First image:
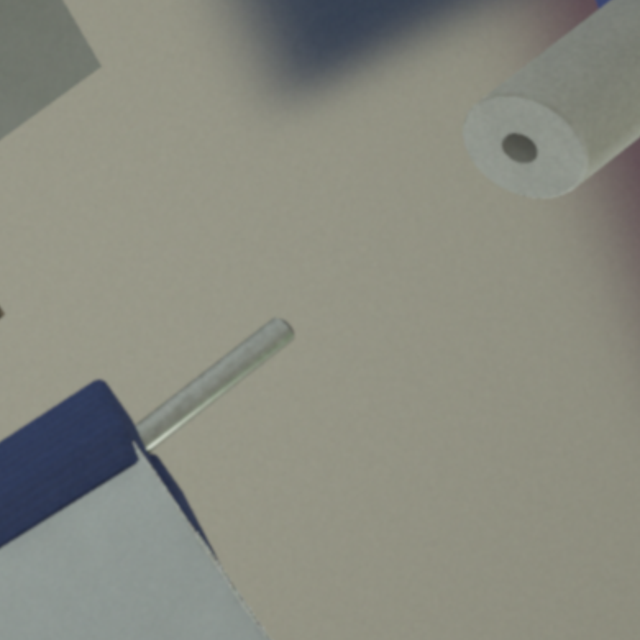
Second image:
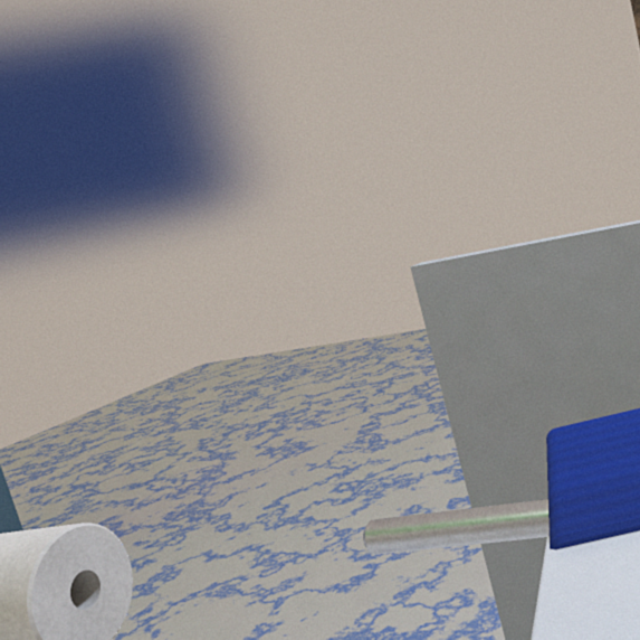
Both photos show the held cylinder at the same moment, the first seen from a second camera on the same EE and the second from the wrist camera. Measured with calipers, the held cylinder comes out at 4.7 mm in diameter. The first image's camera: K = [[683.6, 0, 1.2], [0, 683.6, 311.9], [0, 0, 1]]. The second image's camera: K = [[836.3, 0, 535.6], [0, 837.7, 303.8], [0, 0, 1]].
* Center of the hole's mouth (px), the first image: [519, 148]
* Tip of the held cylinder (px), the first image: [286, 326]
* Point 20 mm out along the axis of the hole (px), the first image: [423, 222]
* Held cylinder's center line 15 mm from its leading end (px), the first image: [212, 384]
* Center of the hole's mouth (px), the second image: [85, 589]
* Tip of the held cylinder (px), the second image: [368, 537]
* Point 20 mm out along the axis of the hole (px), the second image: [198, 578]
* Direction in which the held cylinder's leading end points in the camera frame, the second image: [-0.95, 0.17, 0.27]
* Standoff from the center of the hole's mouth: 45.9 mm
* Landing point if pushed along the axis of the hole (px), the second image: [99, 567]
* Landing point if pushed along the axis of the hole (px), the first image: [502, 158]

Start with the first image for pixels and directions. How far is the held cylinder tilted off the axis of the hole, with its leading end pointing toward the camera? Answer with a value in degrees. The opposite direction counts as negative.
0

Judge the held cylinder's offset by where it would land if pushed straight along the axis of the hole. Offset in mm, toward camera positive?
-3.8 mm

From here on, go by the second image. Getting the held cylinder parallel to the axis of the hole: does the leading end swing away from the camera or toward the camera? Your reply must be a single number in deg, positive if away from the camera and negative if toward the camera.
0
